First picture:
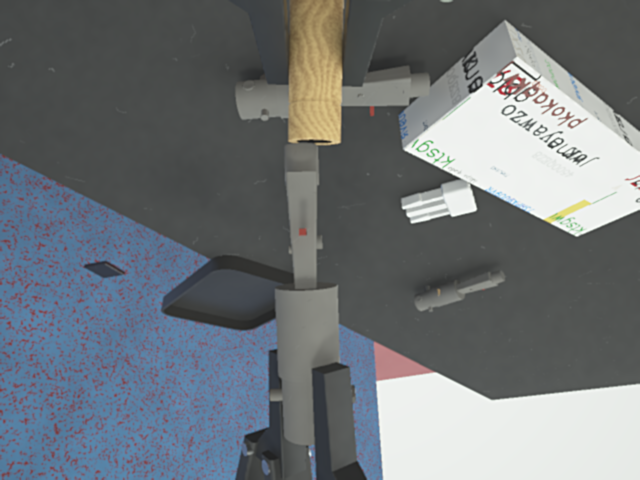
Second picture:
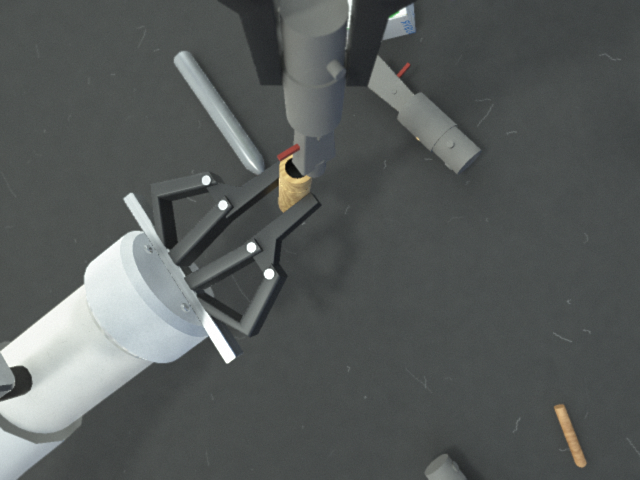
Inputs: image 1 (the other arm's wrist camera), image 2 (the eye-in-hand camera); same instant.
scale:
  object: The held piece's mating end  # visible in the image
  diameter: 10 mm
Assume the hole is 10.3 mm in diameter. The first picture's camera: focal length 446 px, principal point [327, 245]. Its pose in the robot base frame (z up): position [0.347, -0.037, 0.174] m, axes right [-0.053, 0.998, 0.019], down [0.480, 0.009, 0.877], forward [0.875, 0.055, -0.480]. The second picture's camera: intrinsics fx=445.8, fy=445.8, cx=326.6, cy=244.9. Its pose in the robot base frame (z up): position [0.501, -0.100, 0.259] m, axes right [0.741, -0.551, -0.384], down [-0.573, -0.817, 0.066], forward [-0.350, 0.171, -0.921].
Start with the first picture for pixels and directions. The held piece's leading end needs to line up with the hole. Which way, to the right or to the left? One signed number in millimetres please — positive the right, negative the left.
3.9

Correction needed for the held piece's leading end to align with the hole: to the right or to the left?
right
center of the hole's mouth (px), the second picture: [296, 167]

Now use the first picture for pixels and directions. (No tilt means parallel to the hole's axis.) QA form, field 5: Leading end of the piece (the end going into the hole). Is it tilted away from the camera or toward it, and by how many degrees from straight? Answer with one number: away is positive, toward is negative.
4°

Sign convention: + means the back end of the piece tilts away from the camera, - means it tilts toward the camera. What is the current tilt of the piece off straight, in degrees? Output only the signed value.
-4
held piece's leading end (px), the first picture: [300, 145]
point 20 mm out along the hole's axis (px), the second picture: [299, 144]
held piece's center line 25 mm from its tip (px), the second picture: [314, 137]

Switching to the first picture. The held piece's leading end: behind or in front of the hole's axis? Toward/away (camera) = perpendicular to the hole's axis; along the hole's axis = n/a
behind

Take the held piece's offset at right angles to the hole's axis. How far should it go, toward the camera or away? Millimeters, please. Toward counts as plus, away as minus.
+6.1 mm
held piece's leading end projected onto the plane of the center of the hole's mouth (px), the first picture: [300, 143]
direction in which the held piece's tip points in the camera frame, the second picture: [-0.03, 0.28, 0.96]
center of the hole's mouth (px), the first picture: [314, 141]
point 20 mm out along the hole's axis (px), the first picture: [313, 212]
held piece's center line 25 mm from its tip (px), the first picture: [303, 230]
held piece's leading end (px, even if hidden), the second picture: [313, 167]
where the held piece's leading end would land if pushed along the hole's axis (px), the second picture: [313, 168]
